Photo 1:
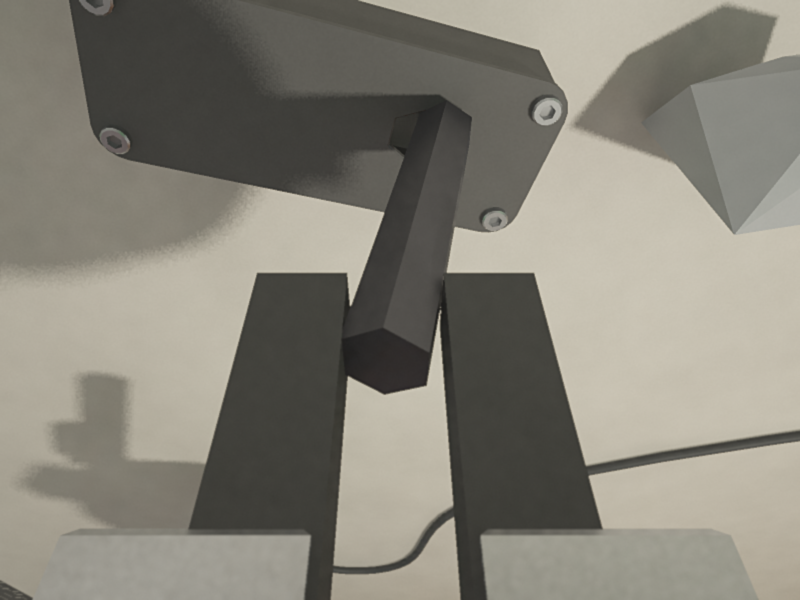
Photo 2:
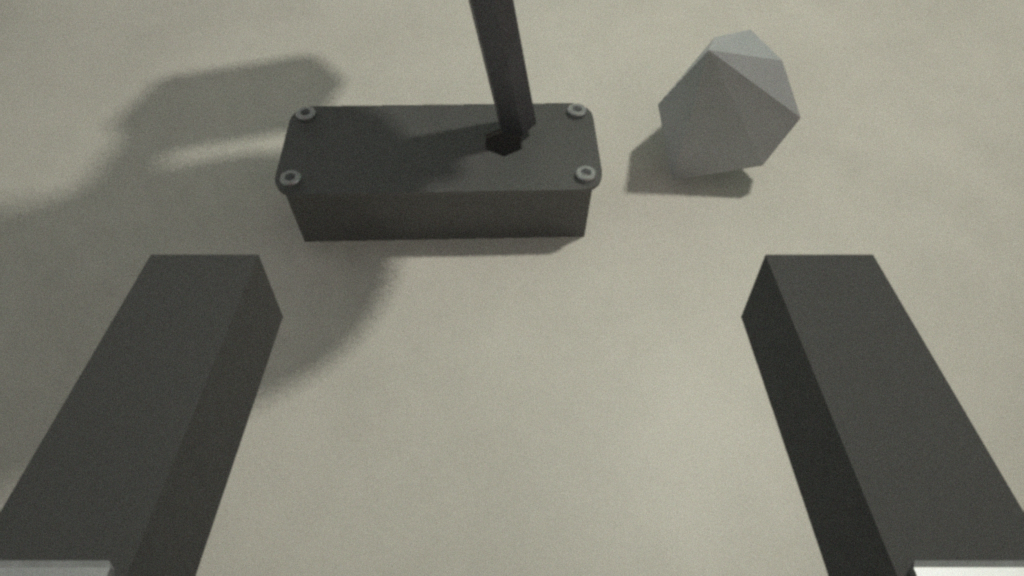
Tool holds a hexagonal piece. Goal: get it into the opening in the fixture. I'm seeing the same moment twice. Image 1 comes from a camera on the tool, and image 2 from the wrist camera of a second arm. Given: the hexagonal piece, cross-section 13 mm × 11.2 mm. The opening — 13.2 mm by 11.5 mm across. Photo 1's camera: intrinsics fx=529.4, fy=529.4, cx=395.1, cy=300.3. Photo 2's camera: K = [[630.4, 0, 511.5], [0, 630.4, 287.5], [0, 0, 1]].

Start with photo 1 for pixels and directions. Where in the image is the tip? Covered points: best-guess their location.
[444, 129]
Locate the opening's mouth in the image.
[416, 138]
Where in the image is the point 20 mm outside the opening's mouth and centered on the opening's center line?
[419, 188]
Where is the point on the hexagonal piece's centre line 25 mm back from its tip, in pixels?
[429, 188]
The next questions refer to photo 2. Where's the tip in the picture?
[517, 122]
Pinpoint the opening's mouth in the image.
[503, 141]
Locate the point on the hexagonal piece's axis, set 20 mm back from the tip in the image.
[506, 71]
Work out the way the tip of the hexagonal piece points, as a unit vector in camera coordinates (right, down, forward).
[0.18, 0.57, 0.81]
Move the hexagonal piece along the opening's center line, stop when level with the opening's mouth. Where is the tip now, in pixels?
[517, 130]
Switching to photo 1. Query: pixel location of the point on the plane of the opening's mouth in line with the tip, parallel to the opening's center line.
[443, 122]
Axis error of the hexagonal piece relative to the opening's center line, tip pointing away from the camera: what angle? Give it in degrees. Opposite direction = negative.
4
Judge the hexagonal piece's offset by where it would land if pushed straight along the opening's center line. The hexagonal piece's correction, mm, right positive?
-6.3 mm
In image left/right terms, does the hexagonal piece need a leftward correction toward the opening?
Yes
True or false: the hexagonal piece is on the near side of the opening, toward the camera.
True
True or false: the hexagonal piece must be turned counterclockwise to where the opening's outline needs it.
False
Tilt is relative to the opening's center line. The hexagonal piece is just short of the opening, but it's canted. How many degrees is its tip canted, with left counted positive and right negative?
-10°
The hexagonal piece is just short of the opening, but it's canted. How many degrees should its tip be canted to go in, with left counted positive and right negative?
+10°
